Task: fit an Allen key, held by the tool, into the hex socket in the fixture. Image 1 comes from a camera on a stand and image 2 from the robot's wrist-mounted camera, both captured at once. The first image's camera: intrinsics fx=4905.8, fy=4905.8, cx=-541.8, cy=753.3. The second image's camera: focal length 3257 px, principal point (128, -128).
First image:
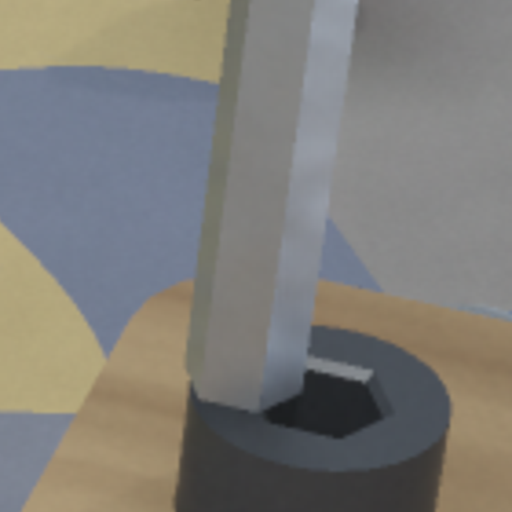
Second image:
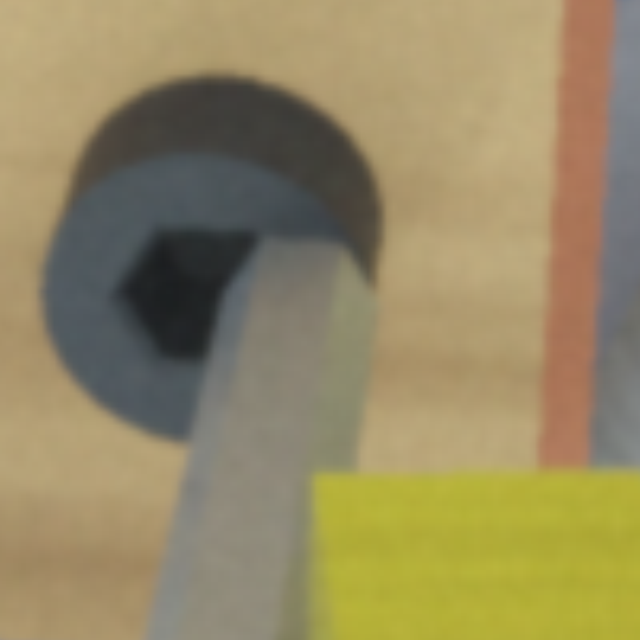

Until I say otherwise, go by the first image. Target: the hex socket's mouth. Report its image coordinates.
(319, 396)
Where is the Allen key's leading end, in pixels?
(241, 384)
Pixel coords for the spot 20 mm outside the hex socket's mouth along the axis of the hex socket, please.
(356, 141)
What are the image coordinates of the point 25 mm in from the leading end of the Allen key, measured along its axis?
(285, 63)
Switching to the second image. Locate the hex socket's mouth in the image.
(204, 304)
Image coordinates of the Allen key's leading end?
(302, 295)
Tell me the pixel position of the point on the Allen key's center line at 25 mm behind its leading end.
(252, 565)
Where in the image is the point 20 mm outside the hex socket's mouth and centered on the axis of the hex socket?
(154, 512)
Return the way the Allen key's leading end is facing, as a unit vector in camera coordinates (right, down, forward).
[0.14, -0.37, 0.92]
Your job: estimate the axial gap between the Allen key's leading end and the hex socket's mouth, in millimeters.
0 mm
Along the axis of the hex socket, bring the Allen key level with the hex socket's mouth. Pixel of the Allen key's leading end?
(302, 294)
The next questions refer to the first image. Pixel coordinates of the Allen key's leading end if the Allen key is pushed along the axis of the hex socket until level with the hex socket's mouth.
(241, 386)
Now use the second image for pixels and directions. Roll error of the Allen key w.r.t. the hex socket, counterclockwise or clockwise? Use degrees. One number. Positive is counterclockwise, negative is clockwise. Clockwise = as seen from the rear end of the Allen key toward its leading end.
0
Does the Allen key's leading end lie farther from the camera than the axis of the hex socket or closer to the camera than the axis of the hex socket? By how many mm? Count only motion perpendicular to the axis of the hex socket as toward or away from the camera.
Closer, 2 mm
